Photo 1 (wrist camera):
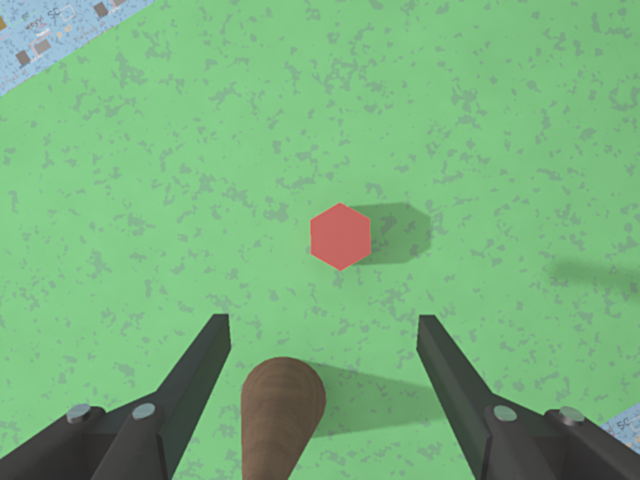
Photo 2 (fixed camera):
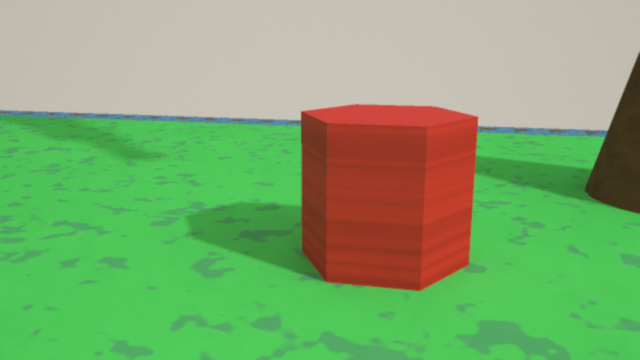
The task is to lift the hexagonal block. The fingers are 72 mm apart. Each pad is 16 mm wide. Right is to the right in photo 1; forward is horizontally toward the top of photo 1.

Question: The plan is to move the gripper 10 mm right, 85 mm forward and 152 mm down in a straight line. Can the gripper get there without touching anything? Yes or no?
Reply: Yes
